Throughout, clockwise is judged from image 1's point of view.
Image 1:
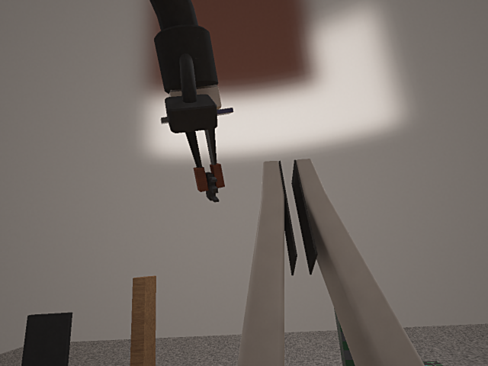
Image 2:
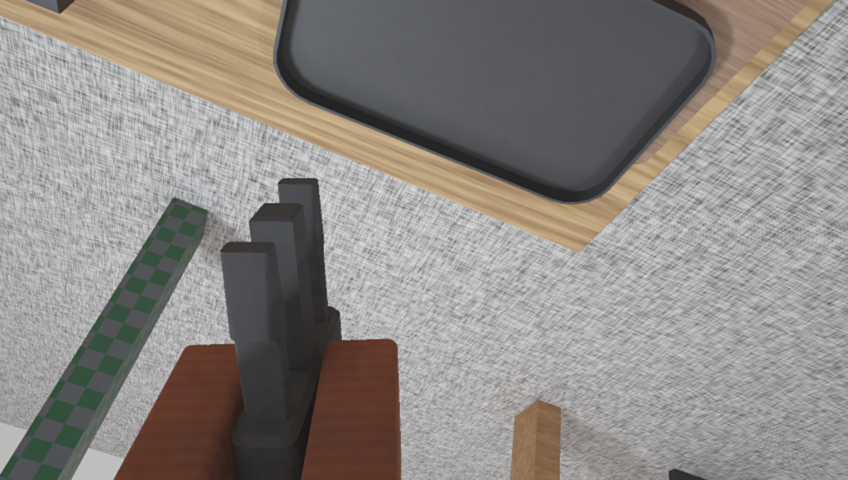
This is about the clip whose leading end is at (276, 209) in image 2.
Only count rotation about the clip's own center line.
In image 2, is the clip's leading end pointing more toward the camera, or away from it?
toward

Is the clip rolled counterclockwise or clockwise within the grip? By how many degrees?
5° clockwise
